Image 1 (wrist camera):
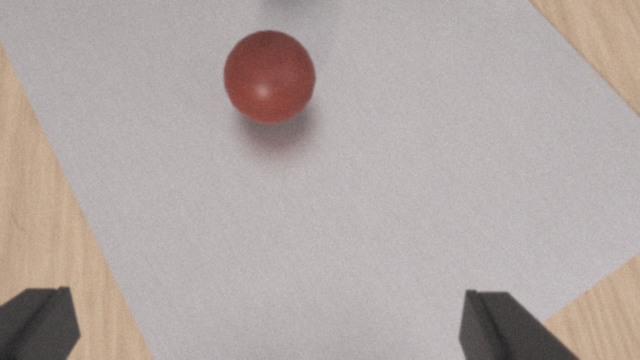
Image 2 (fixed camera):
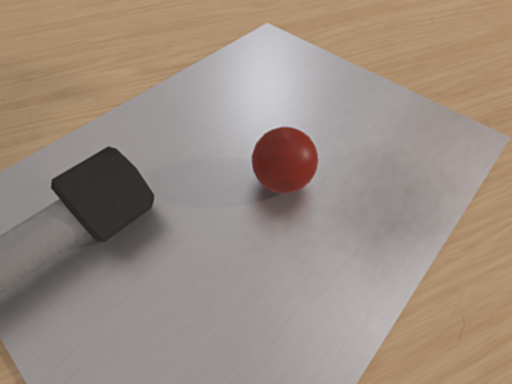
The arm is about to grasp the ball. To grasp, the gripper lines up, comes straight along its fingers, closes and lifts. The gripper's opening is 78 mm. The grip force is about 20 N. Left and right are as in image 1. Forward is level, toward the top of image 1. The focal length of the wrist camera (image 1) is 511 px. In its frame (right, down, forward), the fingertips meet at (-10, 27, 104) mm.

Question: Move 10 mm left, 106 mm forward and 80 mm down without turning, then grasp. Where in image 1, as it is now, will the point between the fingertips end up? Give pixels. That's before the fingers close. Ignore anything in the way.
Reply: (271, 78)

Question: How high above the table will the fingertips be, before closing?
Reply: 32 mm

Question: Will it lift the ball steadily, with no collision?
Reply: No.

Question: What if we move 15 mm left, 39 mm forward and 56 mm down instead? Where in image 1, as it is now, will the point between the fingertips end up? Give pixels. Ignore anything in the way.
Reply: (242, 212)

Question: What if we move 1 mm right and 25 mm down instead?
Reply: (284, 324)

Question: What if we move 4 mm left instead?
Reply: (248, 312)
